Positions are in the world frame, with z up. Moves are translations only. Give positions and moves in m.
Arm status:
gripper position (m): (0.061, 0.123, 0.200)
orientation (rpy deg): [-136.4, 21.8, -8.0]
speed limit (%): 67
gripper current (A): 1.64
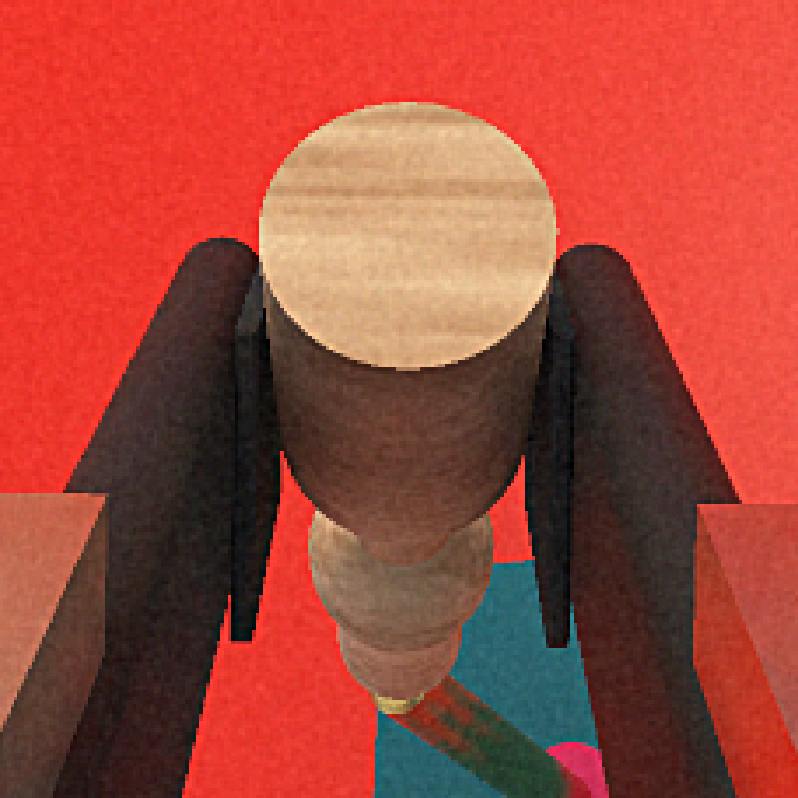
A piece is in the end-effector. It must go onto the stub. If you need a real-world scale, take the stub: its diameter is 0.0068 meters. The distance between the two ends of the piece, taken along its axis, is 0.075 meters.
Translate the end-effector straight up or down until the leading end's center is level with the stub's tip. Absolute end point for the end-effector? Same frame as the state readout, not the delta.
(0.061, 0.123, 0.186)
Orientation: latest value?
[-136.4, 21.8, -8.0]
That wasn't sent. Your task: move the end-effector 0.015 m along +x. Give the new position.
(0.076, 0.123, 0.200)
